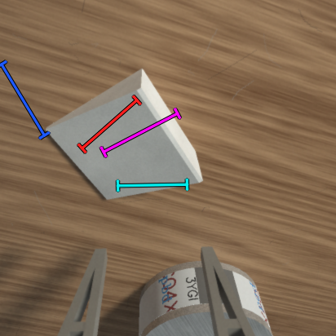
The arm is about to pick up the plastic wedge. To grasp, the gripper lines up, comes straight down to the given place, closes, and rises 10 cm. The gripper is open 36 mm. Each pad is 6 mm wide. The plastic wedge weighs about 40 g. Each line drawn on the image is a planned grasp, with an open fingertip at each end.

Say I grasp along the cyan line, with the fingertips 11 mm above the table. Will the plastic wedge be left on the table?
Yes.
